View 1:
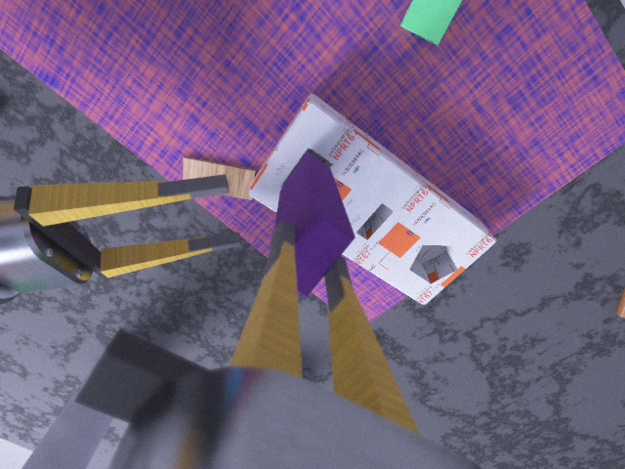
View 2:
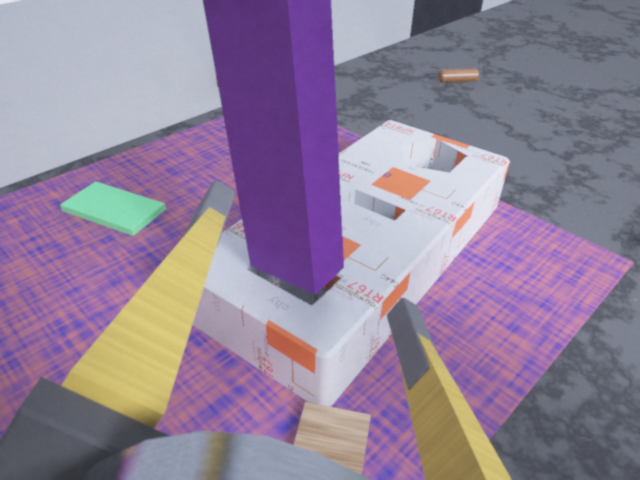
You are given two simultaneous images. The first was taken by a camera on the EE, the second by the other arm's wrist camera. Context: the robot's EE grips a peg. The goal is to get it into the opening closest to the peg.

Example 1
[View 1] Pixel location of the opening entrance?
[306, 175]

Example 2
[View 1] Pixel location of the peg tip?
[304, 179]

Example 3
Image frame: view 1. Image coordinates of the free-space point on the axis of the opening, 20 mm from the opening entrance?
[305, 185]

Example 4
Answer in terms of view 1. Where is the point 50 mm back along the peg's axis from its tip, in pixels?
[306, 199]

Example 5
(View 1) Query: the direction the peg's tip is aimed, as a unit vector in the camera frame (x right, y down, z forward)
[-0.04, -0.41, 0.91]

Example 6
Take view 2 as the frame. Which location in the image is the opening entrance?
[293, 271]

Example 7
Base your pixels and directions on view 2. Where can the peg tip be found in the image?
[296, 268]

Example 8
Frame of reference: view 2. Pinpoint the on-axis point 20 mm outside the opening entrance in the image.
[292, 238]

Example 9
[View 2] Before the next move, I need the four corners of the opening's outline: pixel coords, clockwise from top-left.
[246, 267], [277, 243], [341, 276], [311, 304]

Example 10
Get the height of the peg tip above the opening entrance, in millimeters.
3 mm

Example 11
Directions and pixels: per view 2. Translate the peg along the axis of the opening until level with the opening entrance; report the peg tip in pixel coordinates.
[297, 273]

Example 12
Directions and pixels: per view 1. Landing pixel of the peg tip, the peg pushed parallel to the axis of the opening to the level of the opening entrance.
[305, 177]

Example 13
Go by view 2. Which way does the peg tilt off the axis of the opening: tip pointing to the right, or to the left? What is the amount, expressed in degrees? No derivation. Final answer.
right, 5 degrees

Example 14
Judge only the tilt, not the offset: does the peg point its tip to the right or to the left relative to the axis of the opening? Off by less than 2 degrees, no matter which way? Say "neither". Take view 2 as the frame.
right

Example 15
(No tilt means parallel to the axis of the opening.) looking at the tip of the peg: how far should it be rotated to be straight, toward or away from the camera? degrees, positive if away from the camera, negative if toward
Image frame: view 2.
+4°

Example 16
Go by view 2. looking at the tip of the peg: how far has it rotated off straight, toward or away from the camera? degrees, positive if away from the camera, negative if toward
-4°

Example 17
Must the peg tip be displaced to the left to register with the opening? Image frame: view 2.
yes

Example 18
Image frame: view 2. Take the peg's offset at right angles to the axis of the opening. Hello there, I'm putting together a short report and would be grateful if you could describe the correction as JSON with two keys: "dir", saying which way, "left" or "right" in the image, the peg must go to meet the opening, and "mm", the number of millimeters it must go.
{"dir": "left", "mm": 2}

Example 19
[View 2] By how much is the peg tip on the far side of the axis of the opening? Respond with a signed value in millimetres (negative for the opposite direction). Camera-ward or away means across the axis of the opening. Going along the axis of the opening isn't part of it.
-1

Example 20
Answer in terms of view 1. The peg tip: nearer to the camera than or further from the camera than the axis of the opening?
further

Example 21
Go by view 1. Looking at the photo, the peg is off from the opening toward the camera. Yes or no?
No
